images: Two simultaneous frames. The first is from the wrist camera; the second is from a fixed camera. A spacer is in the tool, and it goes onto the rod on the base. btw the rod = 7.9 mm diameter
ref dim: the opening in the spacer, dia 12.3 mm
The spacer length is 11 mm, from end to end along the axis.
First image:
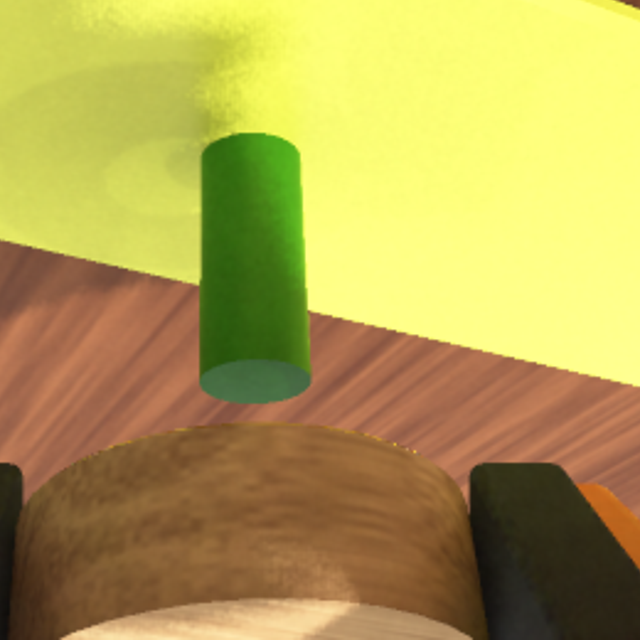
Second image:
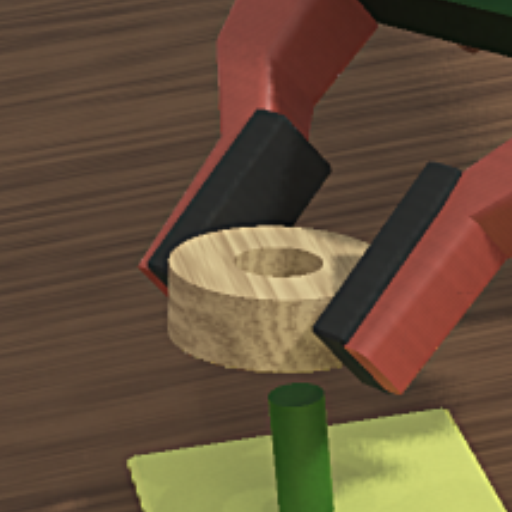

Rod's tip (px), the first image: [255, 382]
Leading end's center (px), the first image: [242, 529]
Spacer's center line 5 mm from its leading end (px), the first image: [246, 604]
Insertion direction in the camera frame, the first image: [-0.02, -0.80, 0.60]
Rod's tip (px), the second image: [296, 394]
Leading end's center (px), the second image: [276, 333]
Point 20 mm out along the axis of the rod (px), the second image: [284, 263]
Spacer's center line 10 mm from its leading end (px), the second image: [278, 265]
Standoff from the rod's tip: 9.7 mm
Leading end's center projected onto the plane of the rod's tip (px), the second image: [282, 396]
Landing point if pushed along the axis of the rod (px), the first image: [240, 391]
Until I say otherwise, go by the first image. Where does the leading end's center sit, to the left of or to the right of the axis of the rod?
Left
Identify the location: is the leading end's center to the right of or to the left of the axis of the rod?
Left
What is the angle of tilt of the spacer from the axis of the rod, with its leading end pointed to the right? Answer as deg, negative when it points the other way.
-2
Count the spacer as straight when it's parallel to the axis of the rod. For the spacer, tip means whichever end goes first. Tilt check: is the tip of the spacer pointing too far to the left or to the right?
left
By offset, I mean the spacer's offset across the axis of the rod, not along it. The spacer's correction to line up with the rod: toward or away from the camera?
Toward
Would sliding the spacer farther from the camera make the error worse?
Yes
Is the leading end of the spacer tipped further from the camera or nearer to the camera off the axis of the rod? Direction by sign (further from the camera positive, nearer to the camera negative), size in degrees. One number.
7
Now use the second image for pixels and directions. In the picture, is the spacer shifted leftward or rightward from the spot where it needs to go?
It's shifted leftward.
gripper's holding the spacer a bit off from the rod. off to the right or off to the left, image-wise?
to the left
